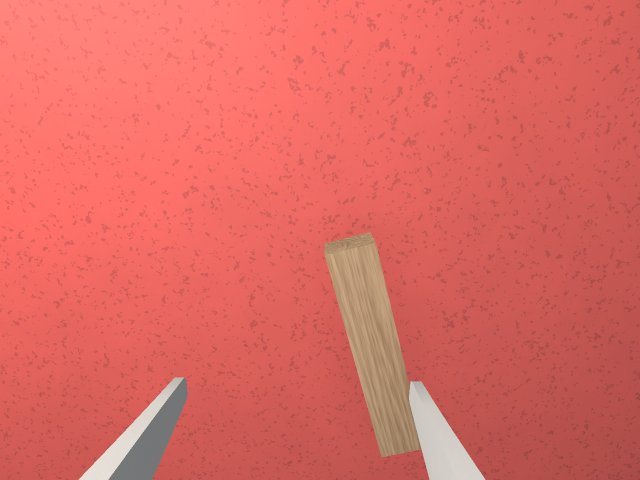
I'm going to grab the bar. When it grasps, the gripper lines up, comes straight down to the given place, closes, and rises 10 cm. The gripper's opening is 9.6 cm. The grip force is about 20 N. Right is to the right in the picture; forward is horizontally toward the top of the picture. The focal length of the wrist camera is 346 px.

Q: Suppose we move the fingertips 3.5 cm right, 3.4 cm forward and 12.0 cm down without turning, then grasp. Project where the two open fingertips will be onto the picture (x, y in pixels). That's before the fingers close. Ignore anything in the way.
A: (291, 235) and (422, 236)

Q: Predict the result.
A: It slips out as the fingers close.

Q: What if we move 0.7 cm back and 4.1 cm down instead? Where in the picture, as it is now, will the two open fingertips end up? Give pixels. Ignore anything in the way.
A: (216, 346) and (391, 348)

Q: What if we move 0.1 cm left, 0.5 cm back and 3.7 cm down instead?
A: (211, 346) and (390, 348)

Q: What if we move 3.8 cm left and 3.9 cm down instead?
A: (145, 335) and (322, 338)

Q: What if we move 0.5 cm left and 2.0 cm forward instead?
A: (169, 346) and (400, 349)
